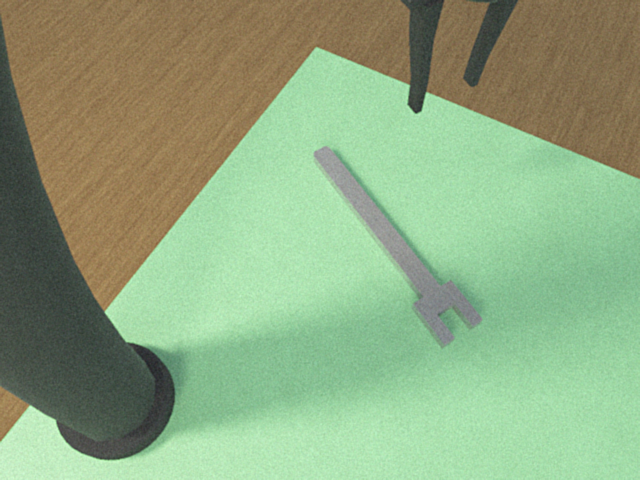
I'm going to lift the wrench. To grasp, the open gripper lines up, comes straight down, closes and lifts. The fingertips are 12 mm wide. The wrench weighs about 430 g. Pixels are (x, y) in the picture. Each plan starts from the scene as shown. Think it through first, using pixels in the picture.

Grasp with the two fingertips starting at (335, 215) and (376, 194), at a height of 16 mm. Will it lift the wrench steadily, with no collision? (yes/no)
Way in: clear.
Between the pads: nothing. They close 4 mm short of it.
Answer: no

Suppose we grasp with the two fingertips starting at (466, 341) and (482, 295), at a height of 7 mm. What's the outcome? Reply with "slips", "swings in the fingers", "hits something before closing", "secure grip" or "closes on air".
Way in: clear.
The fingers overlap it by 4 mm from their tips.
Width at the pads: 16 mm
Once gripped, the pads press on it about 15° from head-on.
Weight: about 430 g
Center of mass: (391, 243), 100 mm horizontally from the middle of where it's gripped
That's more twist than the pads can resist.
Answer: swings in the fingers
